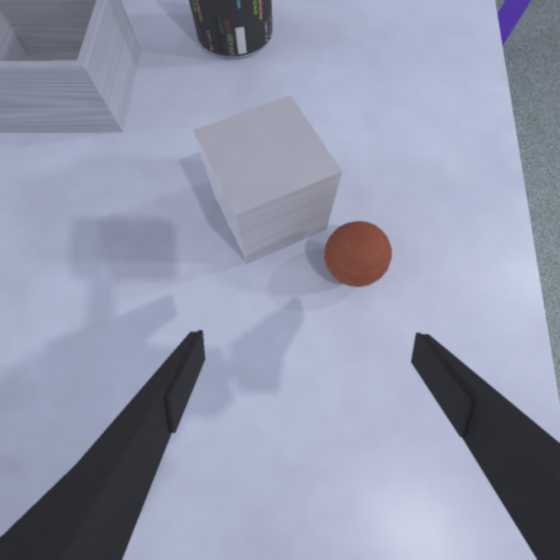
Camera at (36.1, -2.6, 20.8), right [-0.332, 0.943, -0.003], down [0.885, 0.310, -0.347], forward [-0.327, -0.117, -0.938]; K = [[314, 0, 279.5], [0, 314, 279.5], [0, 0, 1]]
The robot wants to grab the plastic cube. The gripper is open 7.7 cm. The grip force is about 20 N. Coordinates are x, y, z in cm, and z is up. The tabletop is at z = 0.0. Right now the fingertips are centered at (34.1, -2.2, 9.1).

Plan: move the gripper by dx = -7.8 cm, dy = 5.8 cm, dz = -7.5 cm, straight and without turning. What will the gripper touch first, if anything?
The ball
